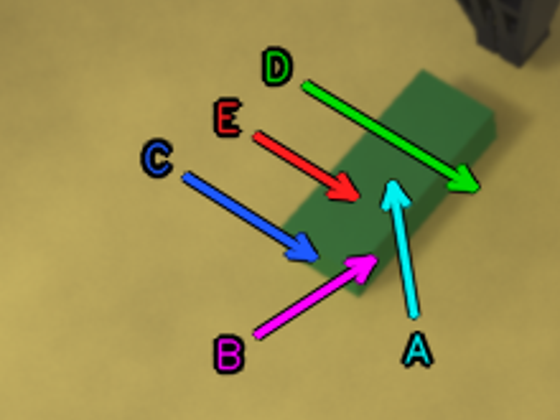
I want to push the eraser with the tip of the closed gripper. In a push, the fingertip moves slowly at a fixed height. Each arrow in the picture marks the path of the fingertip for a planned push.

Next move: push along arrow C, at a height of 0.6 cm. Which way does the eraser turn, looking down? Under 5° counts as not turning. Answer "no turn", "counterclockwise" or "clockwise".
counterclockwise
